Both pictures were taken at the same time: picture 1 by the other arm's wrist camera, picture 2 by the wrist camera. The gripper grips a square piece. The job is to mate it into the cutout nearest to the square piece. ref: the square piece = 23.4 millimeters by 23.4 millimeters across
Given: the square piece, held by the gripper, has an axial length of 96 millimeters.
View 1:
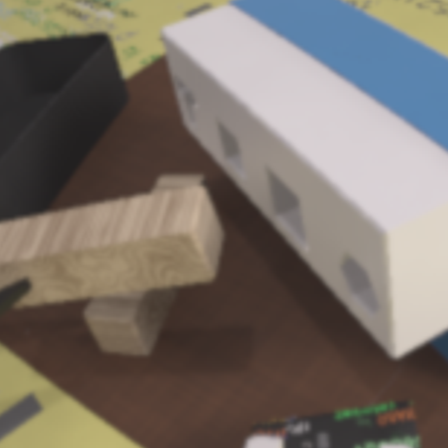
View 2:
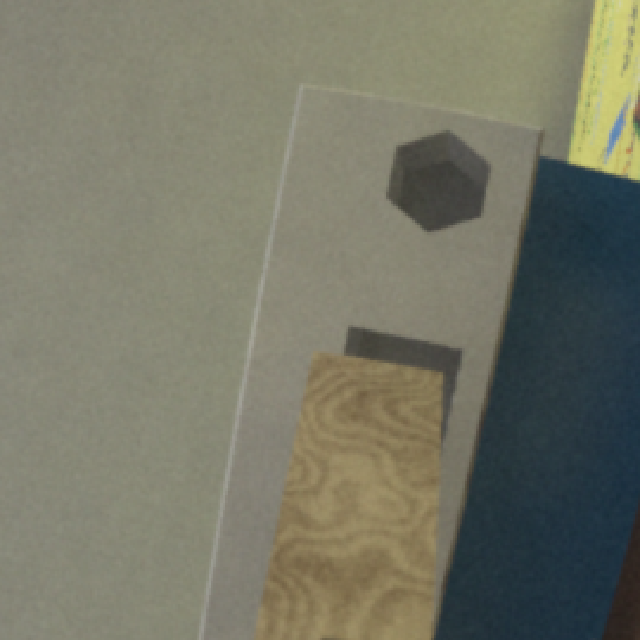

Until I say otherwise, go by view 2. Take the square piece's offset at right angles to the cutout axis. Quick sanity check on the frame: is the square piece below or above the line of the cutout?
Below
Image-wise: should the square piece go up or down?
Up
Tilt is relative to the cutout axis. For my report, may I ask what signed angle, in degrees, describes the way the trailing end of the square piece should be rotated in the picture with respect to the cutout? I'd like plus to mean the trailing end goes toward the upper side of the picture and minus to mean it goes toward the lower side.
+34°
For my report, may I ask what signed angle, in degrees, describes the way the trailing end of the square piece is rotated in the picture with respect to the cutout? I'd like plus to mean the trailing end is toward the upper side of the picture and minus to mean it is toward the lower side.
-34°
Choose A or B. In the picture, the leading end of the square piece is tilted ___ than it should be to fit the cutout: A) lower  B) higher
B
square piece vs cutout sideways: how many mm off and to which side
3.3 mm, left
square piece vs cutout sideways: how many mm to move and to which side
3.3 mm, right
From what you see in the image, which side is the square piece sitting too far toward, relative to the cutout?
The left
